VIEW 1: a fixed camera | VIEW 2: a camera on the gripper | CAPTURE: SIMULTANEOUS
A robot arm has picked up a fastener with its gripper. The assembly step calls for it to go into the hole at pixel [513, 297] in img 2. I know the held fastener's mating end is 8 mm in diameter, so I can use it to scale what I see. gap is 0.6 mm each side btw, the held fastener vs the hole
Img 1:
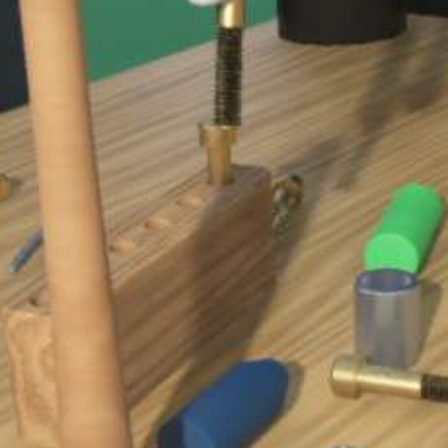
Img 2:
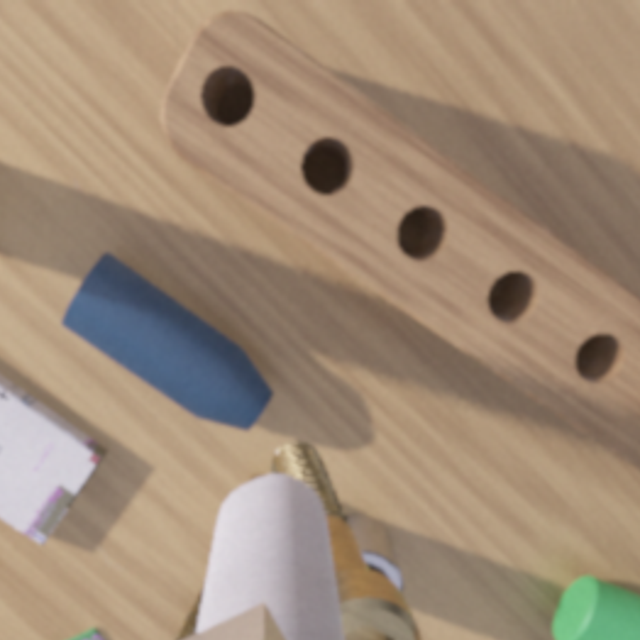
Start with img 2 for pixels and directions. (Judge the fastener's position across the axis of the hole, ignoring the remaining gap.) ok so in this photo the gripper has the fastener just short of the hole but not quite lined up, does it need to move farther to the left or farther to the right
farther to the right
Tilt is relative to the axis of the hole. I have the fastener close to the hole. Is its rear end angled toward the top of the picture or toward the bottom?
Bottom
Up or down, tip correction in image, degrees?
Down 5°
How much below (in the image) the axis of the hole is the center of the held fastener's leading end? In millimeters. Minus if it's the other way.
20.0
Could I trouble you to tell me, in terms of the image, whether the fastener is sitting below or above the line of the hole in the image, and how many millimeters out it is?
Below, 20.0 mm
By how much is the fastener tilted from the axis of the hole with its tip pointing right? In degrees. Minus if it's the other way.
-8
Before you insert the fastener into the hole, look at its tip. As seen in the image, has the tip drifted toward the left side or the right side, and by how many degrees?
The left side, 8 degrees
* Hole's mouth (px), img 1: (158, 223)
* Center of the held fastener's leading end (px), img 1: (227, 126)
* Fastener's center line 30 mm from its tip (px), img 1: (230, 12)
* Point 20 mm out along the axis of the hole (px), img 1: (153, 161)
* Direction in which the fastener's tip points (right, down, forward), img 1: [-0.02, 0.97, 0.25]
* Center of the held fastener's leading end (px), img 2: (296, 465)
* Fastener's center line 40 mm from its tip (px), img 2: (342, 596)
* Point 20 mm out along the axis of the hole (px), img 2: (538, 311)
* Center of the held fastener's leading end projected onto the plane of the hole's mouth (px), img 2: (298, 405)
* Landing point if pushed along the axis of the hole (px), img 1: (235, 266)
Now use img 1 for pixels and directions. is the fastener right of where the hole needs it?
yes
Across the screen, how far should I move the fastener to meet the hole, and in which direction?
21.4 mm to the left
